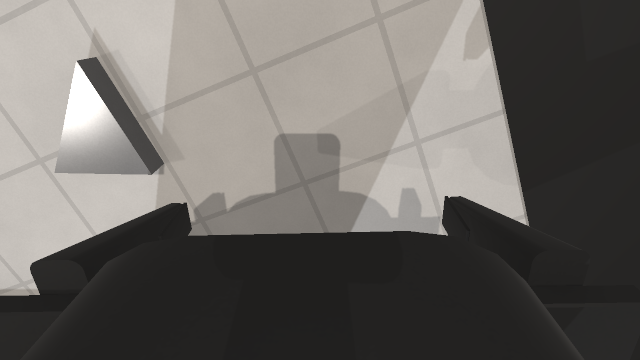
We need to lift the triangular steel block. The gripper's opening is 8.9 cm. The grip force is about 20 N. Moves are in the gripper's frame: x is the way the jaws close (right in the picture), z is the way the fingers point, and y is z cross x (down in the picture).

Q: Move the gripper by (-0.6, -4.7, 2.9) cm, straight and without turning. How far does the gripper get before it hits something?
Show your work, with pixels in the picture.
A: Path of the gripper's tip: (315, 212) to (296, 63)
Height above the table: 5.8 cm to 3.0 cm
Nothing is in the way.
Answer: All the way

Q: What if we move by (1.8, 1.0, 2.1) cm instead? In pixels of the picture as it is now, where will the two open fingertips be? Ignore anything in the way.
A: (255, 211) and (471, 206)

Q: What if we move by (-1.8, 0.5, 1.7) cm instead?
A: (161, 207) and (383, 201)
